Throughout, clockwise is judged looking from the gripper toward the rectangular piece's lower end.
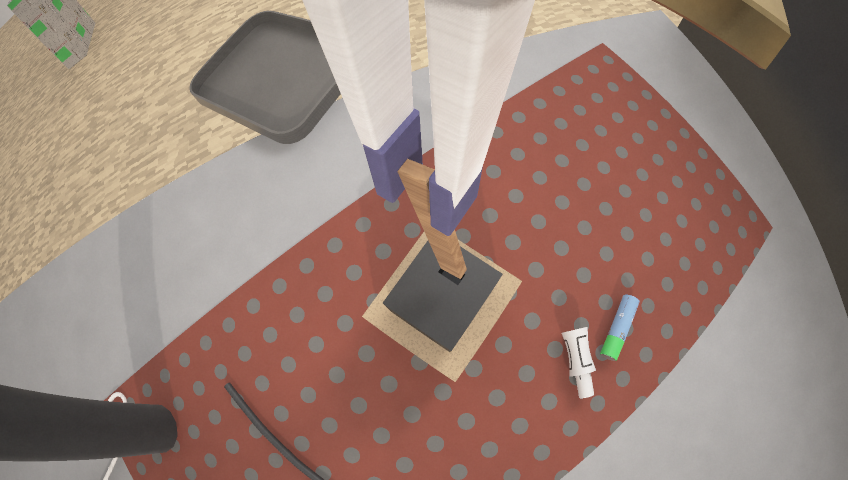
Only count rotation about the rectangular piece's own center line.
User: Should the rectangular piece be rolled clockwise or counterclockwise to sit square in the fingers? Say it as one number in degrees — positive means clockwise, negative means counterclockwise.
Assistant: 0
